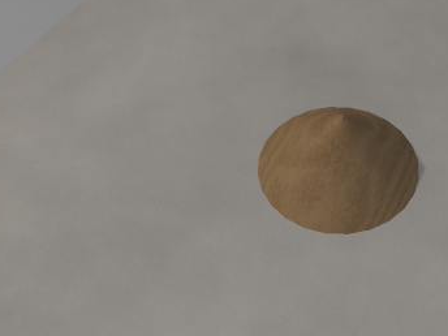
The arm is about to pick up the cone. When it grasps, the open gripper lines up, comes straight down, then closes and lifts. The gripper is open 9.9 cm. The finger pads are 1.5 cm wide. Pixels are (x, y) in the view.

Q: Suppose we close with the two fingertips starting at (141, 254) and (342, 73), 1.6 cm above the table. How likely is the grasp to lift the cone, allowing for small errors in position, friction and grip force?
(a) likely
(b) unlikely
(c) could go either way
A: b
